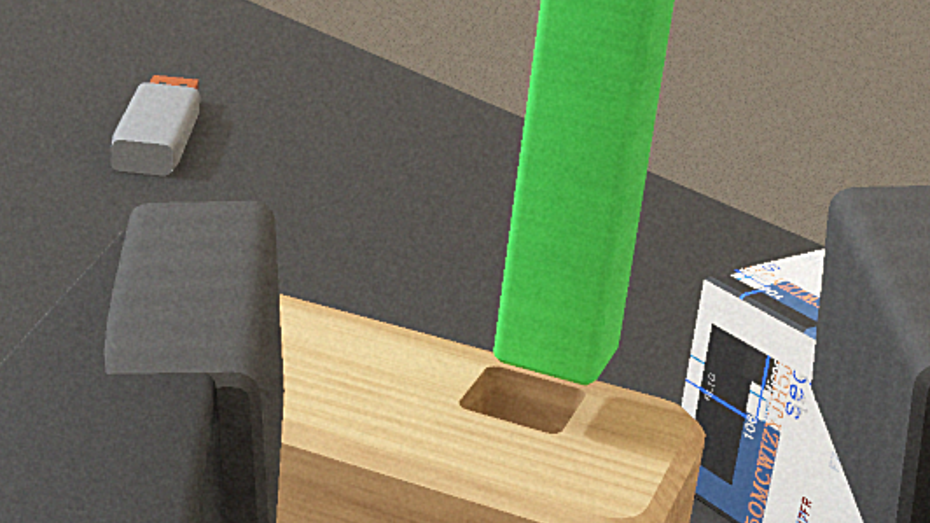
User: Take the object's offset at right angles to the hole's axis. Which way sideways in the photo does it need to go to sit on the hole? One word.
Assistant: left
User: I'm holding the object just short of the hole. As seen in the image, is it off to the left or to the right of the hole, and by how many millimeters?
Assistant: To the right, 3.2 mm
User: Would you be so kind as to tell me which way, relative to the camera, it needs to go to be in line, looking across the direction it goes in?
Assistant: Away from the camera
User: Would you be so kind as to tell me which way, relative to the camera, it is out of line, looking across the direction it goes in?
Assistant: Toward the camera
